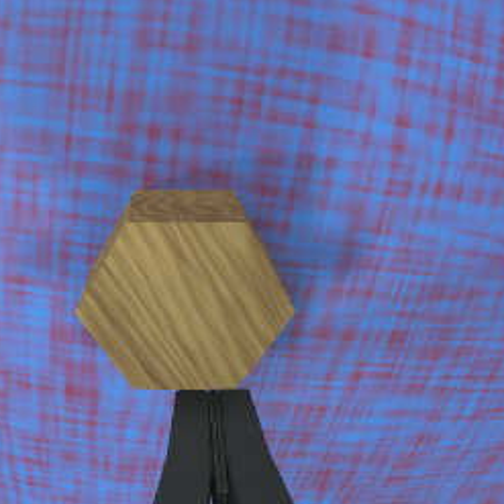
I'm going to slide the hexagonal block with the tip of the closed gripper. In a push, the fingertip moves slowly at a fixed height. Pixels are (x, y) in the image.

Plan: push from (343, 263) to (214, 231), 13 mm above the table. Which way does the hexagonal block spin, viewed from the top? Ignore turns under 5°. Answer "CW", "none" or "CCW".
CCW
